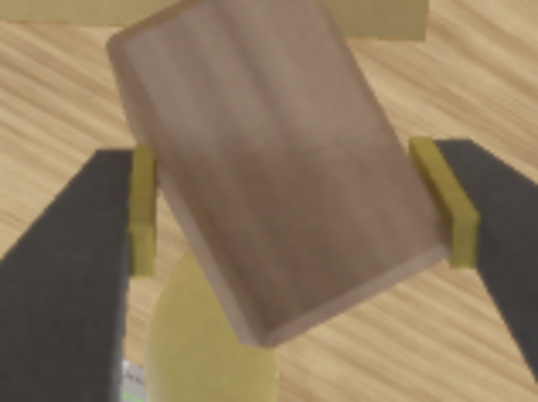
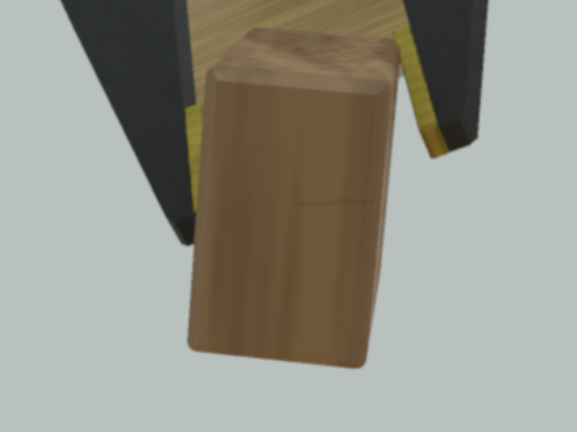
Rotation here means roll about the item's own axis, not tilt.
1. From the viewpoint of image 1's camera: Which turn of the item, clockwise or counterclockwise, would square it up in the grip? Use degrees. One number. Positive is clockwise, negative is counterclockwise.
26
